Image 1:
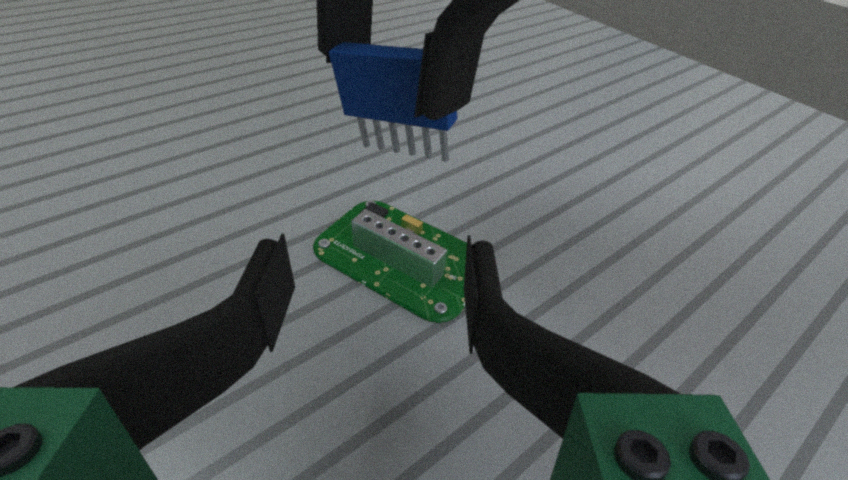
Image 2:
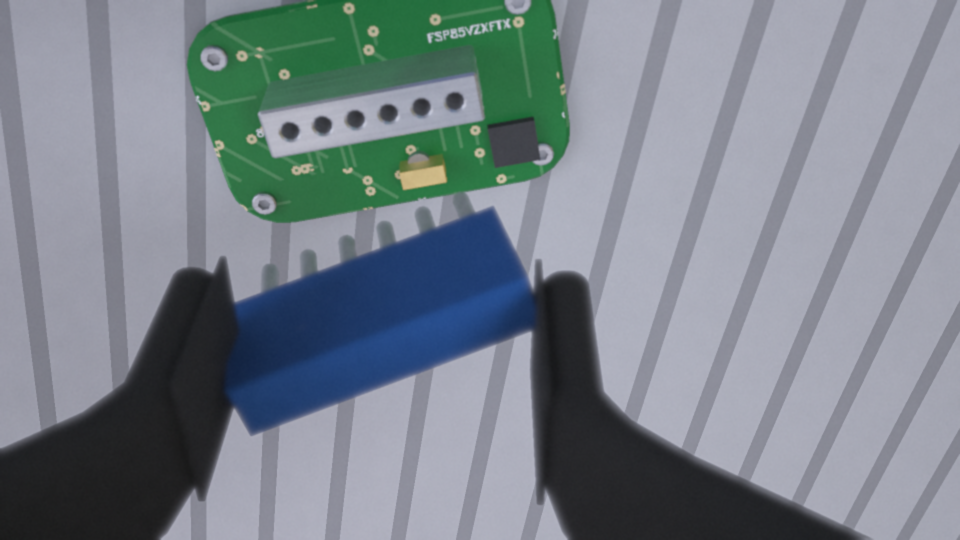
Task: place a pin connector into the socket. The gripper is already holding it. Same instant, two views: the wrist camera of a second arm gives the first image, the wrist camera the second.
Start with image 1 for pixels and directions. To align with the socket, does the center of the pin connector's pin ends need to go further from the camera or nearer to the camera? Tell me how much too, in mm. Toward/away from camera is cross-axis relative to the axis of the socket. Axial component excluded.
Nearer, 1.9 mm

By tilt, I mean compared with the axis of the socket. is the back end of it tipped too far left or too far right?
left

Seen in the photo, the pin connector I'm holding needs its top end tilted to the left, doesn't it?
No

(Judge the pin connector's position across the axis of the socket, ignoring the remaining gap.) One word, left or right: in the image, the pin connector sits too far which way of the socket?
right

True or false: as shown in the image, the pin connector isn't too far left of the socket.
True

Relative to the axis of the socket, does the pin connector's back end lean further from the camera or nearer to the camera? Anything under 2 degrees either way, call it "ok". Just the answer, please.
ok

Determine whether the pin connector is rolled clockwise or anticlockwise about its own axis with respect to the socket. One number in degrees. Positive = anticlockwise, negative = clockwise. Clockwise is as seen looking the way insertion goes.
7

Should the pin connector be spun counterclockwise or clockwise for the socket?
Clockwise

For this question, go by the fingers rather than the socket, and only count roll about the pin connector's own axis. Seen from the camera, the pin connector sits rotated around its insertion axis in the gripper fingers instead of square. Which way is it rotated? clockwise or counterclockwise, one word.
counterclockwise

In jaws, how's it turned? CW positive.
-18°
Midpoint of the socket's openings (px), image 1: (398, 234)
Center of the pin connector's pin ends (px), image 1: (404, 152)
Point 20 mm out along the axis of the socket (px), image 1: (399, 186)
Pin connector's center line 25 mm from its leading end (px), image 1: (391, 66)
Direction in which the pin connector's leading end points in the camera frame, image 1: [0.11, 0.72, 0.69]
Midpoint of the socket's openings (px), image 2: (372, 117)
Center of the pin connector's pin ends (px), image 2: (365, 235)
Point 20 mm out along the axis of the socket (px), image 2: (365, 179)
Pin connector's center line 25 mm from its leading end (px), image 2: (384, 338)
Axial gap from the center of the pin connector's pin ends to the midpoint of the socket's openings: 30.7 mm
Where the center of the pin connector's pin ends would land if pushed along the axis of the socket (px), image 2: (376, 129)
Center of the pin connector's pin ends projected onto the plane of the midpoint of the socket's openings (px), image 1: (401, 230)

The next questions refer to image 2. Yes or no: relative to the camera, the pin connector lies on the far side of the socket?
Yes

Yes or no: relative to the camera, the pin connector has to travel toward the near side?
Yes

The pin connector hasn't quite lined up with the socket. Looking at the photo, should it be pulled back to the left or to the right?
It should be pulled back to the left.

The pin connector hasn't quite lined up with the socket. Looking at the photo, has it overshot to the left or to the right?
It has overshot to the right.
